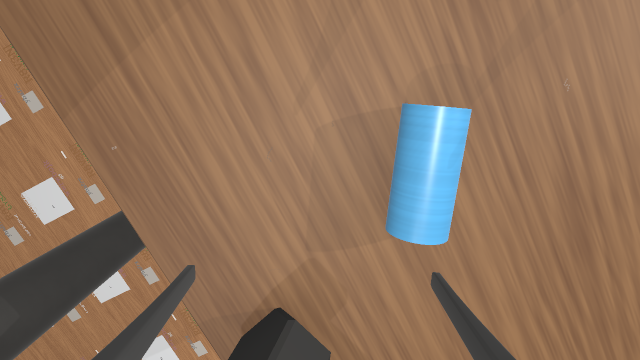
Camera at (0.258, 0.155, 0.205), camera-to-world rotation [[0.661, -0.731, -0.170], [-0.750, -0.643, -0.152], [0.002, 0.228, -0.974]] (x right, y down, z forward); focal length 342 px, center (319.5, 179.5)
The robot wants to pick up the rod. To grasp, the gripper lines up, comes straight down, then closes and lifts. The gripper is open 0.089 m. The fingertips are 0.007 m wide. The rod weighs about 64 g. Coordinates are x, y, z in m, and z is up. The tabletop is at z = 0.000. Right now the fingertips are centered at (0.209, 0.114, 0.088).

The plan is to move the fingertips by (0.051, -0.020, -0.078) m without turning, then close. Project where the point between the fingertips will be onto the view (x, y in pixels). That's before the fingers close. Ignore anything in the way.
(398, 168)

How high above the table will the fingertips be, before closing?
0.009 m

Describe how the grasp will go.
It's held firmly, and lifts cleanly.

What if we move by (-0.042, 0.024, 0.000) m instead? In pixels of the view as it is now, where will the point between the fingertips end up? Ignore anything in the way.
(196, 313)

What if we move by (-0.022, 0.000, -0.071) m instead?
(291, 240)

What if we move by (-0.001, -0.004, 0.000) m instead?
(320, 283)

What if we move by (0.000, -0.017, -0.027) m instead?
(343, 268)

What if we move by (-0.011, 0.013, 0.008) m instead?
(264, 286)

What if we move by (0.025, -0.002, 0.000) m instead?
(363, 231)

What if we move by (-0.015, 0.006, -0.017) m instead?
(280, 269)

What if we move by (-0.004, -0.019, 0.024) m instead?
(347, 357)
